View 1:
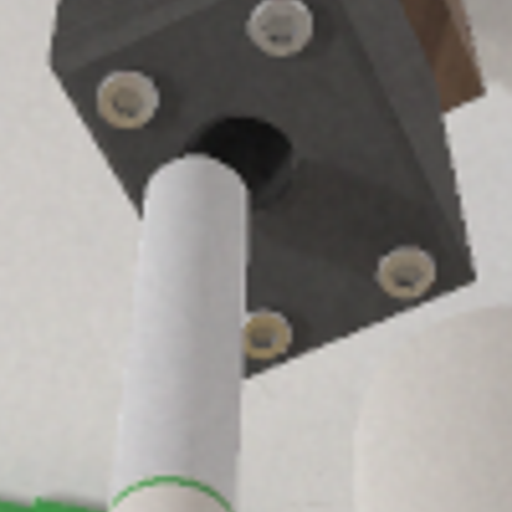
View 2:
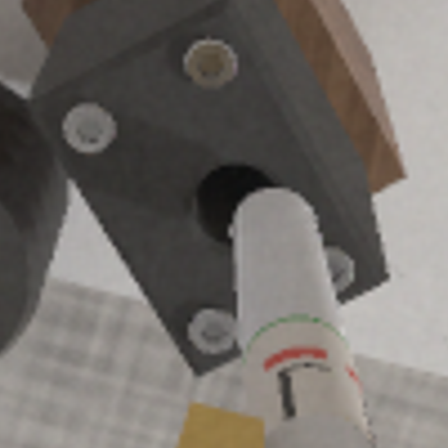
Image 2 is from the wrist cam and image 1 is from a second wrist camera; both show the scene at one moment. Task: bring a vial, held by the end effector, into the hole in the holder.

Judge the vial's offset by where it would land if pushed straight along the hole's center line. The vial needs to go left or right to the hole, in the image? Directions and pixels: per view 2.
Left

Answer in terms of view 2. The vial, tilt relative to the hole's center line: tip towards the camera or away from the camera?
away

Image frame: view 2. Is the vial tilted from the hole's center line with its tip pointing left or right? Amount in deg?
2 degrees left

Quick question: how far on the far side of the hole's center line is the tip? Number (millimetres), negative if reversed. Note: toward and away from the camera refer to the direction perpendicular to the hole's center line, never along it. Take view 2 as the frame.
0.3

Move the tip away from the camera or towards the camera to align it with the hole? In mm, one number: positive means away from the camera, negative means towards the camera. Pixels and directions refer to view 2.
-0.3
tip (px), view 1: (197,197)
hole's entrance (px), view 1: (242,170)
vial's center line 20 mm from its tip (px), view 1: (187,323)
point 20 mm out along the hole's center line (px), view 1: (244,278)
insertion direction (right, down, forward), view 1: [-0.01, -0.63, 0.78]
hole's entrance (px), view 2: (236,207)
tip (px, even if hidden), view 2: (273,227)
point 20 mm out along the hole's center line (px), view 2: (235,268)
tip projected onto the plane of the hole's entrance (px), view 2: (273,209)
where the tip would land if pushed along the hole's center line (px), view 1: (198,166)
